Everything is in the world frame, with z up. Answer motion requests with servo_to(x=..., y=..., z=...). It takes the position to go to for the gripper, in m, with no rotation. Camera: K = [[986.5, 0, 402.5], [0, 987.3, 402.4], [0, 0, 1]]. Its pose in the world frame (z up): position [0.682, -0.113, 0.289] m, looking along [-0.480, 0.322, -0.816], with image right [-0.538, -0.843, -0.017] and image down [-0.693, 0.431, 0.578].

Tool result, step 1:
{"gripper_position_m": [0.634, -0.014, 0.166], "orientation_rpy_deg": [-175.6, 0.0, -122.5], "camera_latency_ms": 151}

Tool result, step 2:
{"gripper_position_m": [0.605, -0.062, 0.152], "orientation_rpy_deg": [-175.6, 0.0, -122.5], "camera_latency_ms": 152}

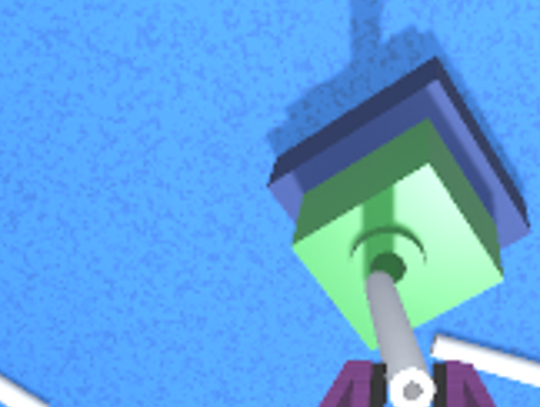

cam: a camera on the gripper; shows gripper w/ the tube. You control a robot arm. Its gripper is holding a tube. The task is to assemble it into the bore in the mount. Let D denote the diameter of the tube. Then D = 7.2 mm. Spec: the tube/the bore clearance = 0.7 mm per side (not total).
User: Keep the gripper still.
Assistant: servo_to(x=0.605, y=-0.062, z=0.152)
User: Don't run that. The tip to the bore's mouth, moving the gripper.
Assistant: servo_to(x=0.607, y=-0.066, z=0.151)
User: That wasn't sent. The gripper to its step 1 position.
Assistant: servo_to(x=0.634, y=-0.014, z=0.166)
